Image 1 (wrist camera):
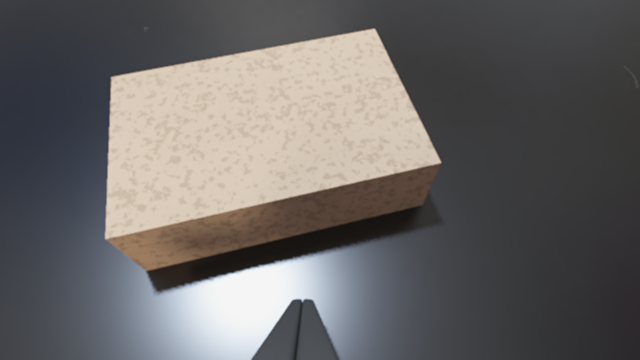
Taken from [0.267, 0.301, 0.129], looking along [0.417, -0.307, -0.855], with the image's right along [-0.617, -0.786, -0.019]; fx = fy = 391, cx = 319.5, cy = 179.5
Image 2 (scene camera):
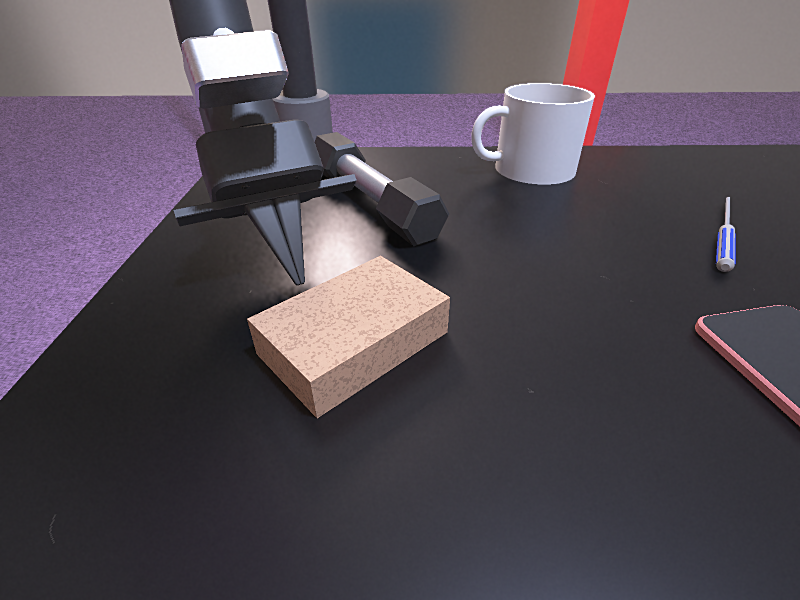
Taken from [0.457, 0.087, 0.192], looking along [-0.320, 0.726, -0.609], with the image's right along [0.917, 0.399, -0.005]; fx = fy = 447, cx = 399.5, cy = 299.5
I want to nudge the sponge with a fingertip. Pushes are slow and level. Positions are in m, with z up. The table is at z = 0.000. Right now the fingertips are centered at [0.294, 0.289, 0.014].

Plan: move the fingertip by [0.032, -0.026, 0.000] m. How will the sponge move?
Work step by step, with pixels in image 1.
The push goes from [302, 303] to [308, 181].
In image 1, it goes mostly up.
The center of mass is at [268, 141].
The push's line passes right of the center of mass.
Pushing up, right of the center of mass, turns it counterclockwise.
Answer: It slides, and turns counterclockwise by about 10° (seen from above).
